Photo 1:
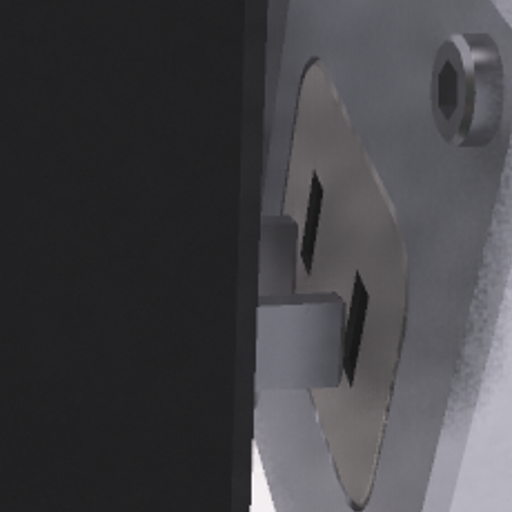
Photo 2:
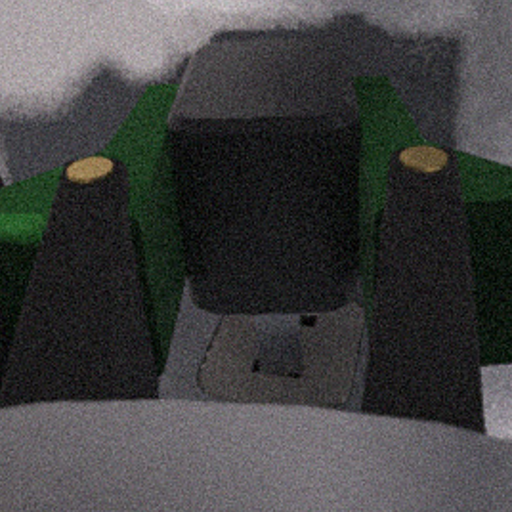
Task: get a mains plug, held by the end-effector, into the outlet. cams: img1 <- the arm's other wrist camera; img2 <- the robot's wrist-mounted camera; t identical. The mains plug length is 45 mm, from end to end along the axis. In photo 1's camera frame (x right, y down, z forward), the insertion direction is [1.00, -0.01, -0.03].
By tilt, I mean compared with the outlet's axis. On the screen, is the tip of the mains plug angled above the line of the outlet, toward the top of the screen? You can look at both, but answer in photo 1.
Yes
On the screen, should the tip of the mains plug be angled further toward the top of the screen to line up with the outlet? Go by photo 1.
No
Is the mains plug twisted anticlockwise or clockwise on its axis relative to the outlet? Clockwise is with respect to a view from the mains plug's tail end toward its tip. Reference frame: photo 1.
anticlockwise
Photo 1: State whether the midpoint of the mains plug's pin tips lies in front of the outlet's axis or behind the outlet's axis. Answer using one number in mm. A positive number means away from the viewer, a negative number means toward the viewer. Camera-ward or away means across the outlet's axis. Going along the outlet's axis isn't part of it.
-2.0
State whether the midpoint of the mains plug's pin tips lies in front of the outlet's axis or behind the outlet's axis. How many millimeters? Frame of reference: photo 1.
in front, 2.0 mm
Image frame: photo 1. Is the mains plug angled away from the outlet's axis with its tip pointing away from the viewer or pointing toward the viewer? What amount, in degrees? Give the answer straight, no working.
toward, 1°
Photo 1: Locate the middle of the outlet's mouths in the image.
(331,274)
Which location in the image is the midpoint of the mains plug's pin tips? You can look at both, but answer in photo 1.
(317,296)
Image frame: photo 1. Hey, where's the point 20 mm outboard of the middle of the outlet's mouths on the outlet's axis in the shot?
(50,277)
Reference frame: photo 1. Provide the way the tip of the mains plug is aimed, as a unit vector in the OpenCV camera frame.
[1.00, -0.06, -0.03]
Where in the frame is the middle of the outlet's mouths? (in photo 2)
(285,342)
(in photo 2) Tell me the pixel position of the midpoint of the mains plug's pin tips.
(282,345)
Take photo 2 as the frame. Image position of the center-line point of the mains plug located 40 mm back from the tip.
(267,110)
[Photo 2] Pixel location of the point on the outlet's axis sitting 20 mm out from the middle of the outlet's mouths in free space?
(284,238)
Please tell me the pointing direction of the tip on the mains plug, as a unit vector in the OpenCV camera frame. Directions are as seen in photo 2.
[0.05, 0.92, 0.38]
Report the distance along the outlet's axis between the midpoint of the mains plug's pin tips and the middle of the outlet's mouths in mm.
1.6 mm
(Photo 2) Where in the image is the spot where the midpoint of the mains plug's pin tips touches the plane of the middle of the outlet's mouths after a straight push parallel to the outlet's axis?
(282,352)
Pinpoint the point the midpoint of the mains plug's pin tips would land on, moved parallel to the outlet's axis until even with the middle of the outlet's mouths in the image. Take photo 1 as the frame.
(340,296)
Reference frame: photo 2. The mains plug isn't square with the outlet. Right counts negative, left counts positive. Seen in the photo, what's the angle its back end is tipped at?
2°
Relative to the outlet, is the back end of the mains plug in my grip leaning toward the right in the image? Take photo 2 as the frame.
No
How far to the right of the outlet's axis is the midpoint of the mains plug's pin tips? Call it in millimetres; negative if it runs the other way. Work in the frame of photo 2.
-0.6
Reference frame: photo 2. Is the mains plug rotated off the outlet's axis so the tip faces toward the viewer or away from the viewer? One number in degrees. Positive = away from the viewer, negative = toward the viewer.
0
